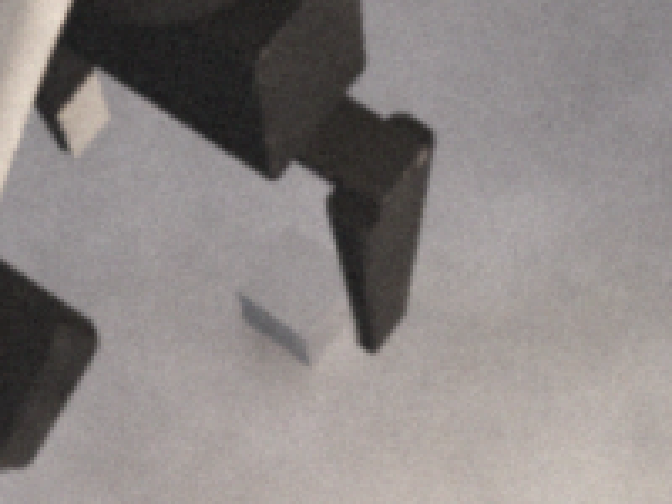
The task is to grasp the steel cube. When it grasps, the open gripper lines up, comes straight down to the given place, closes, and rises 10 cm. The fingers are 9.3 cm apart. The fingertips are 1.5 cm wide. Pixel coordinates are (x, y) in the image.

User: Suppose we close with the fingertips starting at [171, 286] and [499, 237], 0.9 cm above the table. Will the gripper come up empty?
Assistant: Yes
